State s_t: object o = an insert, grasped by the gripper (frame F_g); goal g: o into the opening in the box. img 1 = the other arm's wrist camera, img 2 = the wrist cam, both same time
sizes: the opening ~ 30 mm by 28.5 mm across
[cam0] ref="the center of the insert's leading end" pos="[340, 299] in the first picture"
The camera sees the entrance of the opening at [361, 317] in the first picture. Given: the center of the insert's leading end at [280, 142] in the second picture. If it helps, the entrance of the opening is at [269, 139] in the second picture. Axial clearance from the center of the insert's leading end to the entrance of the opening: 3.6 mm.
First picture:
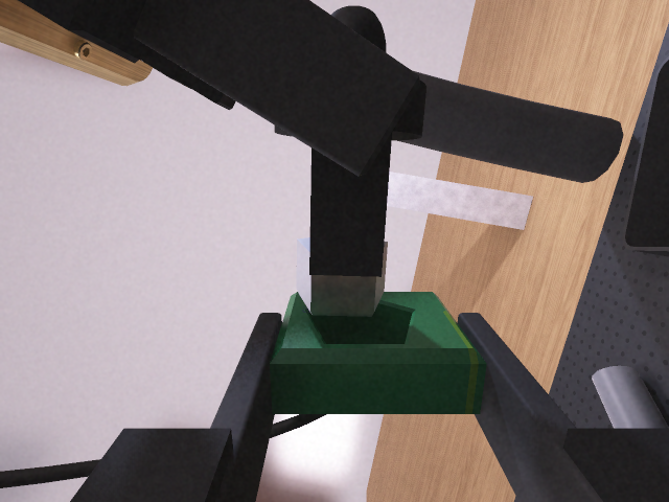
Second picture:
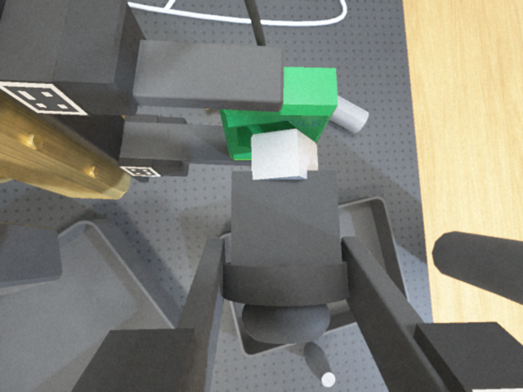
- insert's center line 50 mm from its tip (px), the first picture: [348, 109]
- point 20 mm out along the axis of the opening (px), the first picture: [363, 246]
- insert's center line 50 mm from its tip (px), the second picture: [284, 280]
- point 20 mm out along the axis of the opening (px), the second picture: [269, 188]
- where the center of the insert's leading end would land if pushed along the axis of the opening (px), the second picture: [280, 133]
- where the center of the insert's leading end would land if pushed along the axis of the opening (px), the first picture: [340, 311]

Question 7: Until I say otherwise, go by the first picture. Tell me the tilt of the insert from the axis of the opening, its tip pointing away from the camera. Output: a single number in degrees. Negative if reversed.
-1

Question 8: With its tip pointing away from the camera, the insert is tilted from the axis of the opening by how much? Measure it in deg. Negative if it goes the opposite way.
-1

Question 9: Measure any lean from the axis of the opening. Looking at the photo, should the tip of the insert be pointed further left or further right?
It should be pointed further right.

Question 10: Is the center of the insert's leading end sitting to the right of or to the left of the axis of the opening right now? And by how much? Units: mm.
left, 5.9 mm

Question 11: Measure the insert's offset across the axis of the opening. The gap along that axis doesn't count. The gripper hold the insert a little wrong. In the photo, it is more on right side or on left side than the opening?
Left side

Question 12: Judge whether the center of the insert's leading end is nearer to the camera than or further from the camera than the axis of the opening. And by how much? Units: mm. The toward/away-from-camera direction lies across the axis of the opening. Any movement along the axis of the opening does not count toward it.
further, 3.6 mm

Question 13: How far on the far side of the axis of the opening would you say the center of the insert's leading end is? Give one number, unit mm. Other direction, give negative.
3.6

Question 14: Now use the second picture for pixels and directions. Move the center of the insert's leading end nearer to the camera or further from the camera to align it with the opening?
further

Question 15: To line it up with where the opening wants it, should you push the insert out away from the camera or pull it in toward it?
Push out
